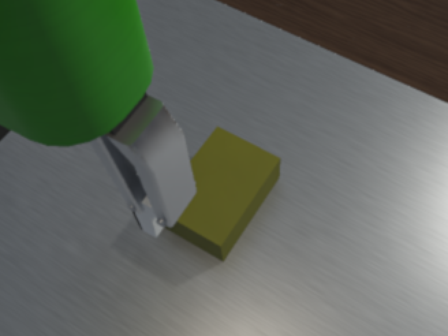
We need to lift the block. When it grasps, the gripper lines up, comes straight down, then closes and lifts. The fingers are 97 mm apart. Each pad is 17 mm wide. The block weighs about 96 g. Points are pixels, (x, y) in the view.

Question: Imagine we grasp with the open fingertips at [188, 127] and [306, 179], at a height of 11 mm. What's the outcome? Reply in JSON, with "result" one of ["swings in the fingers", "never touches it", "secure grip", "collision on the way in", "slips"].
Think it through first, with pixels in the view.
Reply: Way in: clear.
The fingers overlap it by 16 mm from their tips.
Width at the pads: 51 mm
Once gripped, the pads press on it head-on.
Weight: about 96 g
Center of mass: [220, 191], 35 mm horizontally from the middle of where it's gripped
The pads can hold that.
Answer: {"result": "secure grip"}
